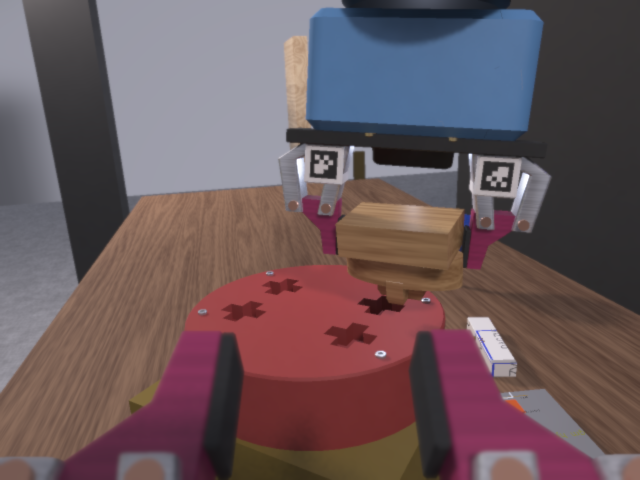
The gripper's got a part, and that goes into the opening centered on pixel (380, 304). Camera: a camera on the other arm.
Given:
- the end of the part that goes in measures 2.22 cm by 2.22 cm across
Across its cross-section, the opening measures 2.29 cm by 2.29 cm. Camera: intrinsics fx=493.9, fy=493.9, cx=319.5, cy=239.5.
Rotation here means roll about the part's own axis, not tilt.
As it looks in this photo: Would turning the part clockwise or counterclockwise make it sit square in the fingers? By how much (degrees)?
Counterclockwise, 15°
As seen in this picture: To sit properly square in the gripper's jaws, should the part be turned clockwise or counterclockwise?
Counterclockwise
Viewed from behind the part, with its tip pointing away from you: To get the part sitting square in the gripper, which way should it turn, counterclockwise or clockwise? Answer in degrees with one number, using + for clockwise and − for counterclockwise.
-15
